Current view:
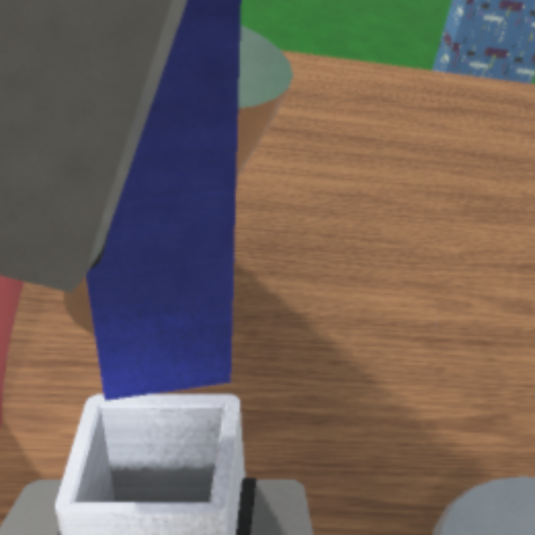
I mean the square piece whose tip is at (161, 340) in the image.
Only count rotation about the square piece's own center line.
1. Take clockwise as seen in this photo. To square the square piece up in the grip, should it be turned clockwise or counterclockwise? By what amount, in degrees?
Clockwise, 15°
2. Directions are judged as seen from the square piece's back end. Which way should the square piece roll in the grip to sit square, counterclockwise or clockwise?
Clockwise
